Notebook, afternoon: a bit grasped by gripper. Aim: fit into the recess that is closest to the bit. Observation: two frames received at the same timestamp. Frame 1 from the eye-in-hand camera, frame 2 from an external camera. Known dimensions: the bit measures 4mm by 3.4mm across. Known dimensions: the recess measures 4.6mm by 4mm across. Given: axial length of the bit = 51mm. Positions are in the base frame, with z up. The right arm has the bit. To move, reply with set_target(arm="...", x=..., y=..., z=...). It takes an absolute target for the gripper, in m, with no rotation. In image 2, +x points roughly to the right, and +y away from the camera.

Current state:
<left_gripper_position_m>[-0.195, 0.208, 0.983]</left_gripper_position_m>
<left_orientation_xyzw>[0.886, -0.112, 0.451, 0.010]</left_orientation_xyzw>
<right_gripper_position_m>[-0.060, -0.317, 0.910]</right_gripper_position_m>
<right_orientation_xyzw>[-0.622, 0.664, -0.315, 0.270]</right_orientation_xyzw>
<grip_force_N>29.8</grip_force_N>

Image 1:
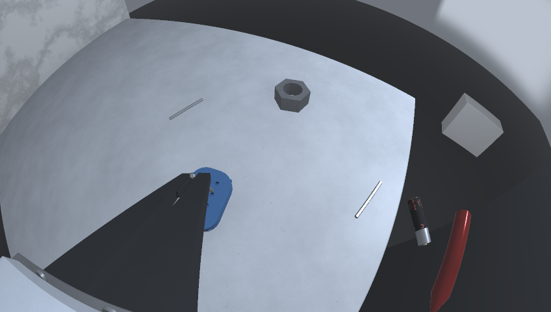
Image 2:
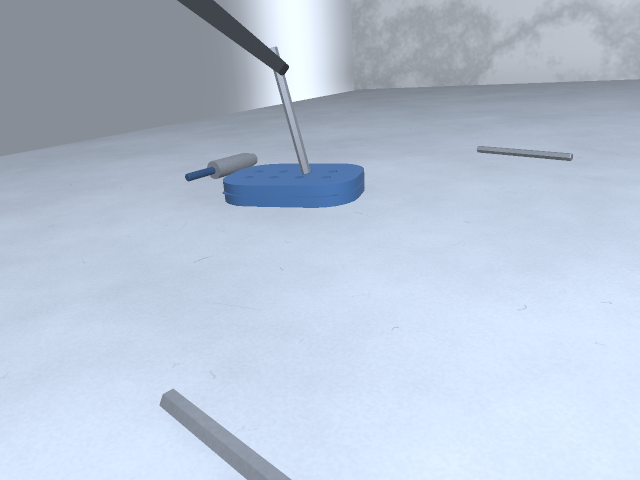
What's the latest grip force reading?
29.8 N
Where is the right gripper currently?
[-0.060, -0.317, 0.910]
